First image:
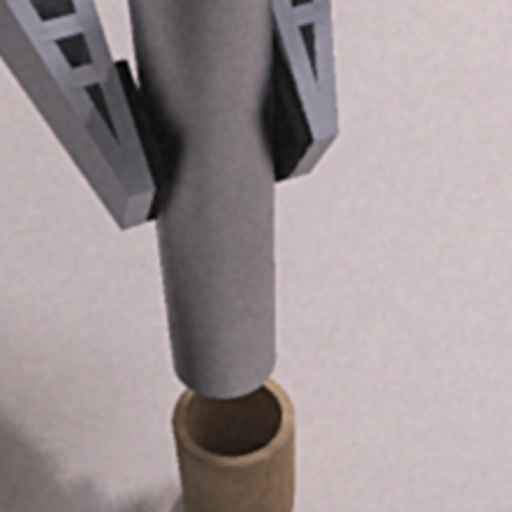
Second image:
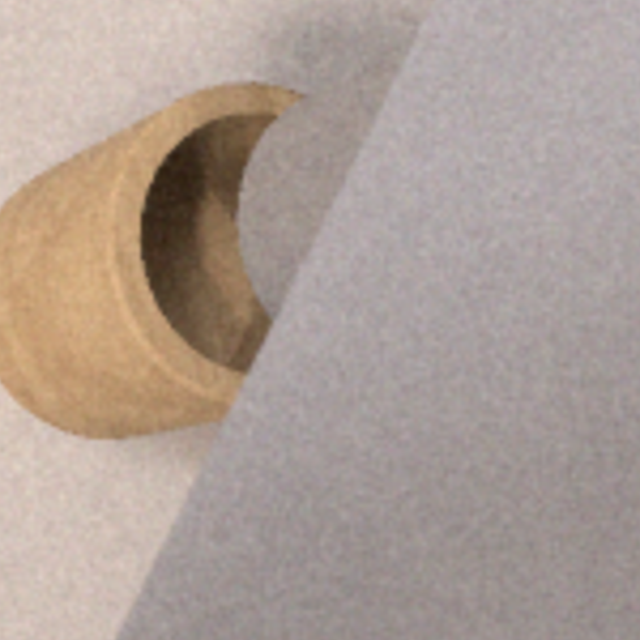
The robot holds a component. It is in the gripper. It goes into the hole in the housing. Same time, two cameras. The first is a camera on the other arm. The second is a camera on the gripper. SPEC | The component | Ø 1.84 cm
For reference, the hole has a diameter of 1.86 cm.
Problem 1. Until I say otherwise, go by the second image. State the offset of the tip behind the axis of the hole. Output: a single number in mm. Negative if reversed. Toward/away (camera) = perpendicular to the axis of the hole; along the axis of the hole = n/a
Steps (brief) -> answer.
The second image: tip at [371, 225], hole at [263, 241]
The first image: tip at [224, 358], hole at [233, 416]
Let g be the gap along the axis, d the offset away from the second image's camera, and s the offset downward in the second image
s ≈ 1.3 mm
In the second image it looks 6.8 mm out along the axis: 0.46 g + 0.89 d - 0.01 s = 6.8
In the first image it looks 10.3 mm out along the axis: 0.59 g - 0.7 d + 0.39 s = 10.3
Solving: g = 15.9 mm, d = -0.6 mm
=> -0.6
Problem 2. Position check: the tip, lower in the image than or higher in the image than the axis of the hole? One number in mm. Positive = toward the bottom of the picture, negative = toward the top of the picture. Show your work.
Tip at [371, 225], hole at [263, 241]
Gap along the axis ≈ 15.9 mm
Pushed straight in, it lands at [262, 261]
Its miss has a component of 18.2 px toward the bottom of the picture
Scale that way ≈ 14.33 px/mm
Offset = 18.2 / 14.33 = 1.3 mm
=> 1.3
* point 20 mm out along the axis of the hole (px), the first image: [228, 347]
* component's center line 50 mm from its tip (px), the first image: [207, 121]
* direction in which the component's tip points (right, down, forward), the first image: [0.07, 0.64, 0.76]
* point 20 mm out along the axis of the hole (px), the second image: [403, 192]
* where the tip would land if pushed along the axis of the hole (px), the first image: [228, 411]
